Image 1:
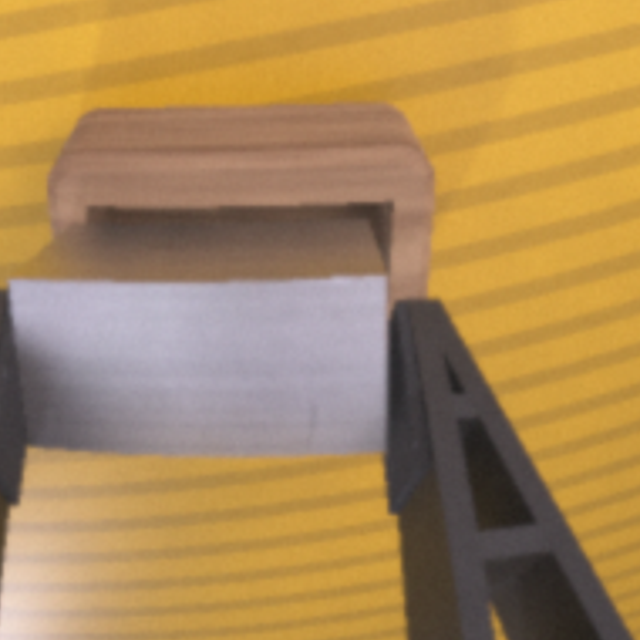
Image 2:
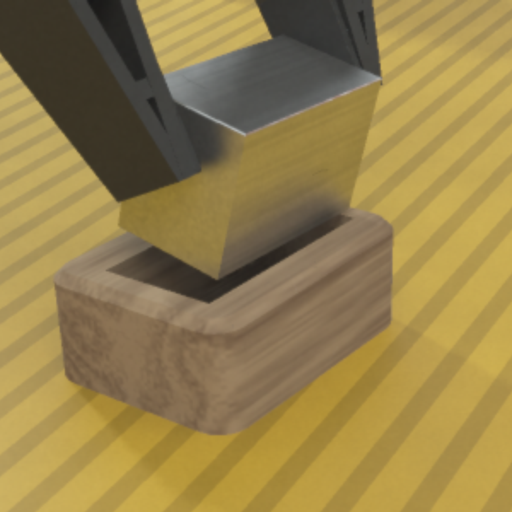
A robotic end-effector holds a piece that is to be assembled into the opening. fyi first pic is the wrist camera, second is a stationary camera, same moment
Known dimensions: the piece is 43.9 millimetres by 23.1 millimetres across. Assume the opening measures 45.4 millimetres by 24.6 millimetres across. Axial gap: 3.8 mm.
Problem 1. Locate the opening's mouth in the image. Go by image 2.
[234, 243]
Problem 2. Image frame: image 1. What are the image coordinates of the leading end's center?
[220, 297]
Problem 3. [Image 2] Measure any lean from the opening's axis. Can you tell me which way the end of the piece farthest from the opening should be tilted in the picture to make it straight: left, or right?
Left
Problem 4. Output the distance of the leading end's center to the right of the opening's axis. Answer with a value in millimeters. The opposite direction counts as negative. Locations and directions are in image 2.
1
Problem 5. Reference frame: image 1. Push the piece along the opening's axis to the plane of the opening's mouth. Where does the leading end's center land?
[220, 284]
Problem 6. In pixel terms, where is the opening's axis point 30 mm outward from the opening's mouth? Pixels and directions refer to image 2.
[227, 88]
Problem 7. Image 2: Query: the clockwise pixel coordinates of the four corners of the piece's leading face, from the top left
[117, 226], [256, 164], [348, 210], [217, 281]
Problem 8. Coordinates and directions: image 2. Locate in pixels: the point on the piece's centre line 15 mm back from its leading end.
[252, 146]
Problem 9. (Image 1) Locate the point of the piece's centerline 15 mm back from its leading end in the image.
[209, 334]
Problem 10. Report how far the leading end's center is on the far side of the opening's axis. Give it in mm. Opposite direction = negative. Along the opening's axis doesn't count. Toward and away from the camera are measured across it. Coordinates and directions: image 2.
3
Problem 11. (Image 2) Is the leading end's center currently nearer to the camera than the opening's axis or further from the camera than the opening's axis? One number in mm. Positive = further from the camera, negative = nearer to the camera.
3
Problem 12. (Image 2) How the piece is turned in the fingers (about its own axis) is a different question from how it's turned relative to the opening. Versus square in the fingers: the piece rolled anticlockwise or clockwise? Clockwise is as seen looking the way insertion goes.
Anticlockwise
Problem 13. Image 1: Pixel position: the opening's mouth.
[240, 277]
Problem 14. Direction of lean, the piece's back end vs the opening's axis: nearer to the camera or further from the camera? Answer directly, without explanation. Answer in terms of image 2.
Nearer
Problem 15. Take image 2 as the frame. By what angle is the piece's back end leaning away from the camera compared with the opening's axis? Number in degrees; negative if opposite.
-6
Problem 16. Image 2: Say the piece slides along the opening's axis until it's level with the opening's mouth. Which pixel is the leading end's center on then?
[239, 236]
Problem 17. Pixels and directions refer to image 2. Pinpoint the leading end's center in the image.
[238, 218]
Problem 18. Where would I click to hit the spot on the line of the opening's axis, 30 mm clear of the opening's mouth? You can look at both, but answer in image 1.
[238, 401]
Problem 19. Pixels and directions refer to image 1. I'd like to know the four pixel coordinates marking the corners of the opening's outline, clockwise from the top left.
[85, 205], [393, 200], [385, 337], [99, 341]
